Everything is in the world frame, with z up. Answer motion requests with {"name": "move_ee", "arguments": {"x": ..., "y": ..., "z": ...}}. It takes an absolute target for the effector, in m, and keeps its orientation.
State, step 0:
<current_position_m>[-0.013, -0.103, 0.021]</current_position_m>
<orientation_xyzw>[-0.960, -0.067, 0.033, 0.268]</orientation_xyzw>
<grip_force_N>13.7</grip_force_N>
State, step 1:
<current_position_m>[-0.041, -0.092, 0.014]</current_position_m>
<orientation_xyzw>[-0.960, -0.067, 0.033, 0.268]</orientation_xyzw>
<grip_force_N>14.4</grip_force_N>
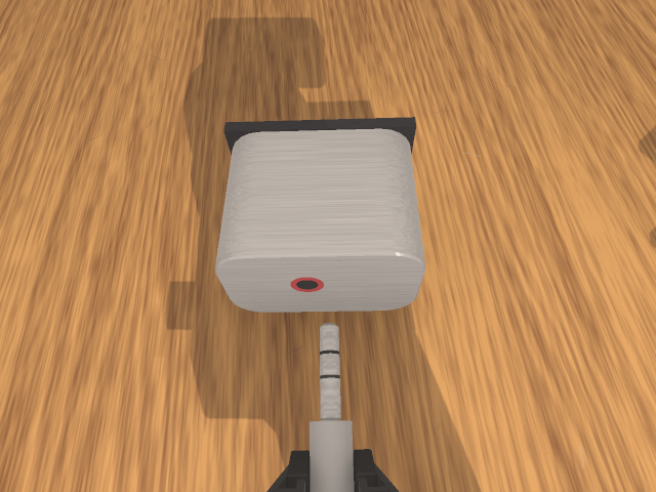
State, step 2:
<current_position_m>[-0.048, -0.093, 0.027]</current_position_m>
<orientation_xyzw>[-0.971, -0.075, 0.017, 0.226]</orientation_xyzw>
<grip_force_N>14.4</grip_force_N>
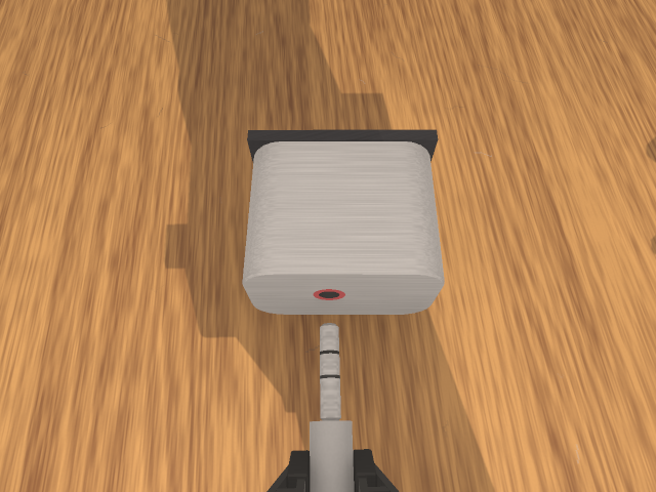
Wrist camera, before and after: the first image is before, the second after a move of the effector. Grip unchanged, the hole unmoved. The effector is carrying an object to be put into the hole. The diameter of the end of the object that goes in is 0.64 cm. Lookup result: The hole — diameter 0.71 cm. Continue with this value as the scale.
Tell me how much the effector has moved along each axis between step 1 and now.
[-0.007, -0.001, 0.013]
